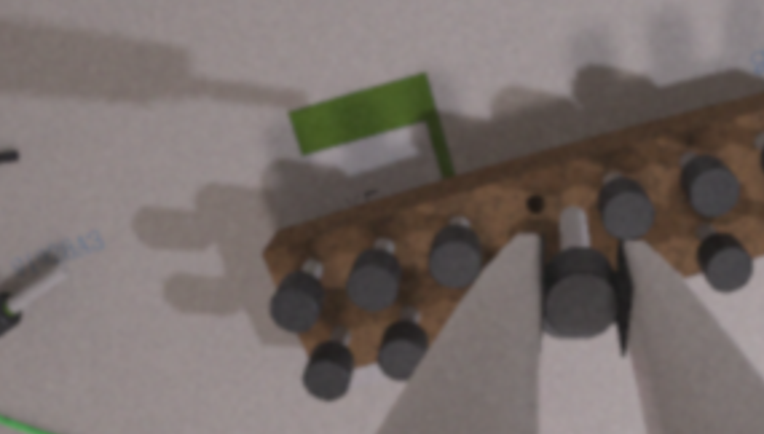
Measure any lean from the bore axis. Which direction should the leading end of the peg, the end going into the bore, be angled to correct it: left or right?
left

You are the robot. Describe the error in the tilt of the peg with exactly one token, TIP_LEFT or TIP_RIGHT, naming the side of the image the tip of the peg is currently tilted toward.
TIP_RIGHT

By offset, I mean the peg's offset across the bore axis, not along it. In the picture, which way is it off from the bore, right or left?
right

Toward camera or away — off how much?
10 mm toward the camera.
